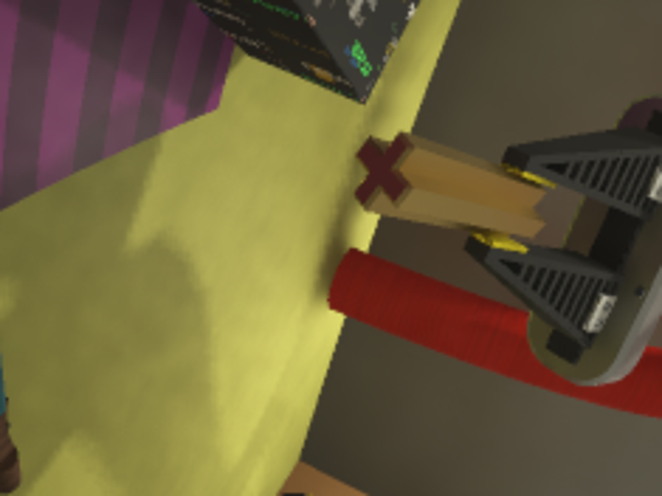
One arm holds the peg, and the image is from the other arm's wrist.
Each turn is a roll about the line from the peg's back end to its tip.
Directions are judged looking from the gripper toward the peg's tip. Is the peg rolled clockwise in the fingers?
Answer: No
